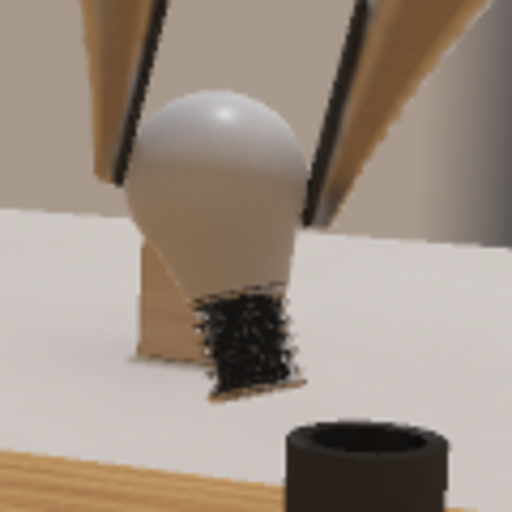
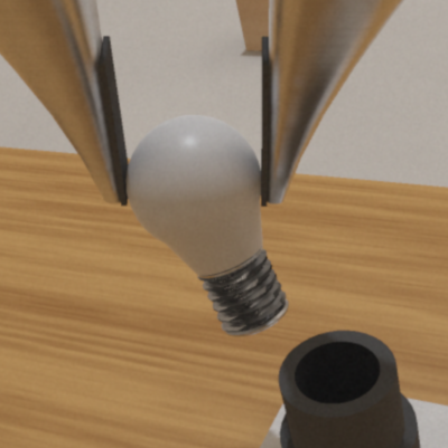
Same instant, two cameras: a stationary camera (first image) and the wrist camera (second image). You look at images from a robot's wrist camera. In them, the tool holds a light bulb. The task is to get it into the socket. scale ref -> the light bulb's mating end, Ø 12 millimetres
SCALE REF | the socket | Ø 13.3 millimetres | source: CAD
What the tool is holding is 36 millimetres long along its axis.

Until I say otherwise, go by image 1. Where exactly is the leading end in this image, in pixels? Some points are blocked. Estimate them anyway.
(257, 394)
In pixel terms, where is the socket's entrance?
(368, 439)
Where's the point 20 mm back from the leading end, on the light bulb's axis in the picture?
(224, 225)
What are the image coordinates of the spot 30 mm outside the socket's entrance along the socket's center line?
(381, 182)
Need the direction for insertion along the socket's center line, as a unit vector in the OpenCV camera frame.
[-0.08, 0.98, 0.19]
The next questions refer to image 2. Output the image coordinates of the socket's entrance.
(337, 371)
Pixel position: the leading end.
(257, 318)
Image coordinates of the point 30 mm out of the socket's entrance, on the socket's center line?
(307, 216)
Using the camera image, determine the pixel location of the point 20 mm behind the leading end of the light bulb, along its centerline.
(208, 212)
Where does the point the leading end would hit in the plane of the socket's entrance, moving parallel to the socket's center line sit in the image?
(259, 327)
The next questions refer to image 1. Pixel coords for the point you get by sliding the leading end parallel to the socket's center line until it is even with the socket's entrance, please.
(257, 411)
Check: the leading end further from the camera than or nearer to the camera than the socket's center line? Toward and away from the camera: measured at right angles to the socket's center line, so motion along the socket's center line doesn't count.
Further
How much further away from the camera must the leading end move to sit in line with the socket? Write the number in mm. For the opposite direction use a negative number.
-12
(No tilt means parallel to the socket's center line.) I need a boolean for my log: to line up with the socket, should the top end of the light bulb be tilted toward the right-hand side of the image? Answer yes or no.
yes
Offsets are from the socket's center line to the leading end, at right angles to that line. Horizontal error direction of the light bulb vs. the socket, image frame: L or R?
L
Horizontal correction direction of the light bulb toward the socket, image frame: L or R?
R
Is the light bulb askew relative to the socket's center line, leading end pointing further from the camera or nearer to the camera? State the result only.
Nearer
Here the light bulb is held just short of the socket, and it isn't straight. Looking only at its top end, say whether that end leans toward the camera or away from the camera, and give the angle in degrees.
Away from the camera, 16°
